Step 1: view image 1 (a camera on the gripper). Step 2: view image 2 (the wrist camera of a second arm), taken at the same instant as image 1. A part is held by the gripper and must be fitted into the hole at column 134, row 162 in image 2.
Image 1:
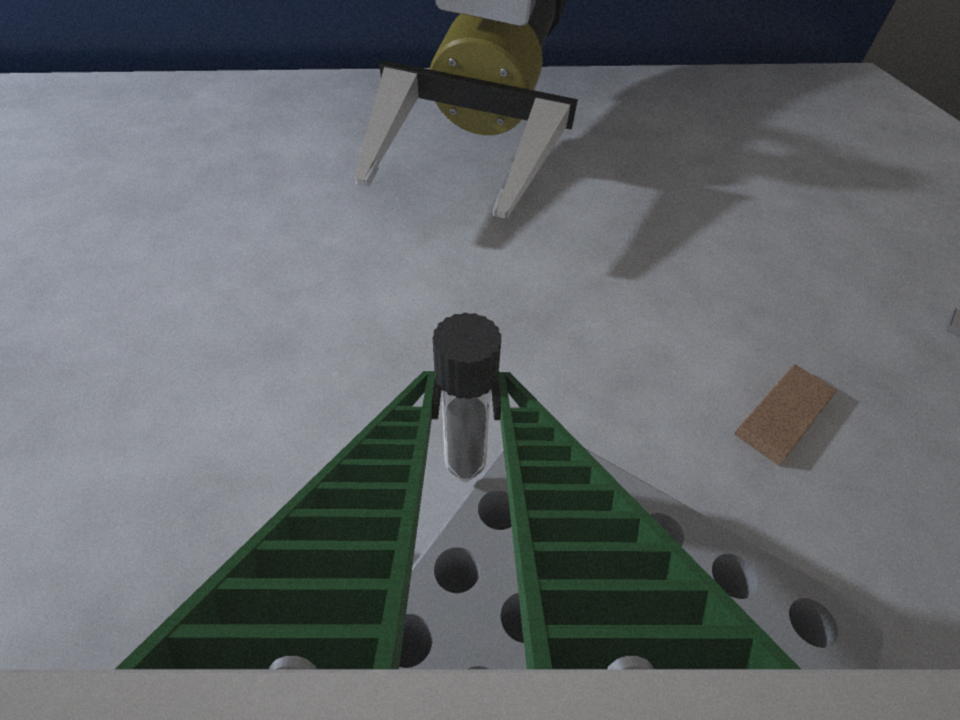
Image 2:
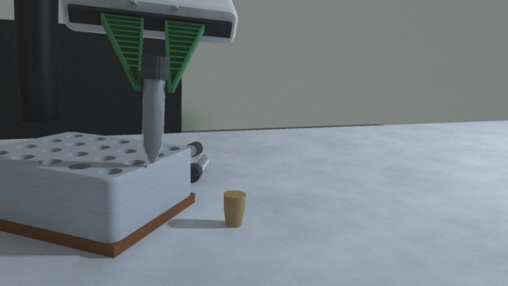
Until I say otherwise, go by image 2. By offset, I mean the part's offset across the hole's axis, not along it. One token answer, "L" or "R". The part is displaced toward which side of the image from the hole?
R
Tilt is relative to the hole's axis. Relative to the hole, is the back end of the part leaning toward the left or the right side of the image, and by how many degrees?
Toward the right side, 2 degrees
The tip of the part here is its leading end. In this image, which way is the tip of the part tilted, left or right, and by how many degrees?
Left, 2 degrees
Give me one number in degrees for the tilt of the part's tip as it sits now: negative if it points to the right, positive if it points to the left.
+2°
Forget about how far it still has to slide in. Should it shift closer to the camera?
No
